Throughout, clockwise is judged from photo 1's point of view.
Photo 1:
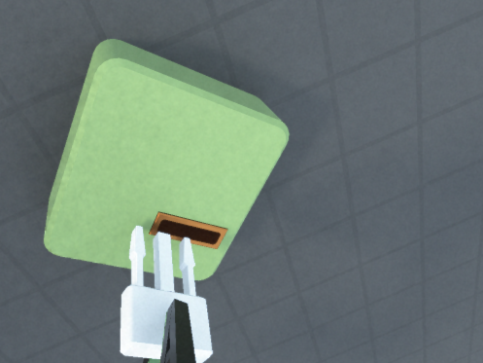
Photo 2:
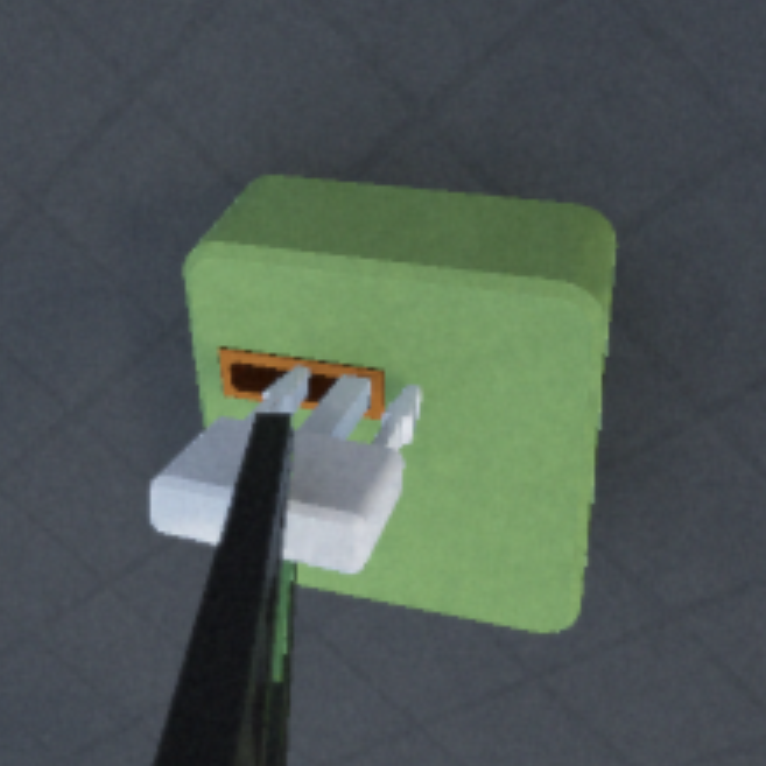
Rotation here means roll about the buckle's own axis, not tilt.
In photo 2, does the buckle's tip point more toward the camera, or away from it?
away

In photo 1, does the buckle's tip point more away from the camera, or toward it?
away
